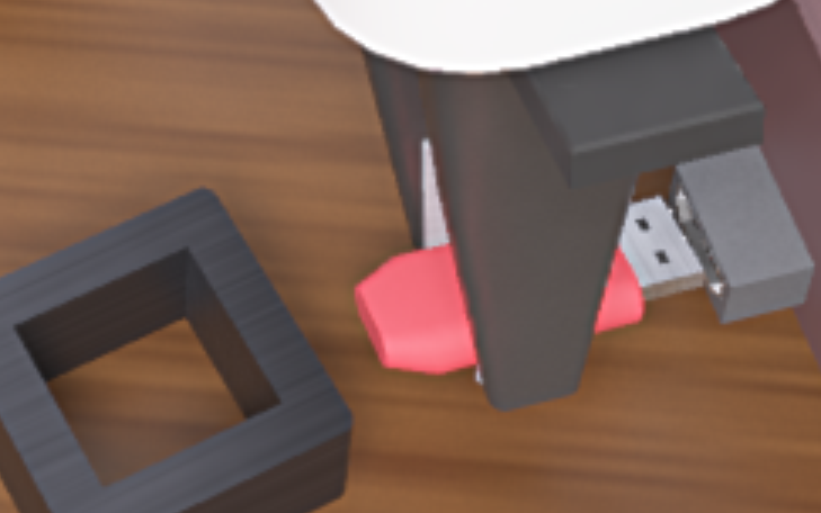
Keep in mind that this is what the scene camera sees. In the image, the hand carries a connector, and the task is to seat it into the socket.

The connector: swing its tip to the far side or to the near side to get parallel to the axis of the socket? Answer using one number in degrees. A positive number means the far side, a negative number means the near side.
0

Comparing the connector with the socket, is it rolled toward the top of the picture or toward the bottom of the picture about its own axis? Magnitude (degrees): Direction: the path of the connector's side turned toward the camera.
15° up

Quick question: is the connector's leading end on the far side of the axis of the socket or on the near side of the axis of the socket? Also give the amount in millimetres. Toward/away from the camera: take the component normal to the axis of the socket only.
0.6 mm to the near side

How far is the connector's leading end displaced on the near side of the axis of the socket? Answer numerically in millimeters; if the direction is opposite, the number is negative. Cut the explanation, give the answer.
0.6

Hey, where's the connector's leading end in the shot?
[683, 245]

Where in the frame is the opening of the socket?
[698, 244]

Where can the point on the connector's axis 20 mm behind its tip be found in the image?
[537, 283]

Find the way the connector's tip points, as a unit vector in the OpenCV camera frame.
[0.96, -0.21, 0.18]

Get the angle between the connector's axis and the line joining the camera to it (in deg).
73

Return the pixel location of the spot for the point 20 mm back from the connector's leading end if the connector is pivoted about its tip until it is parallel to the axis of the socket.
[537, 282]

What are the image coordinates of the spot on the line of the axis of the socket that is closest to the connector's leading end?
[682, 248]
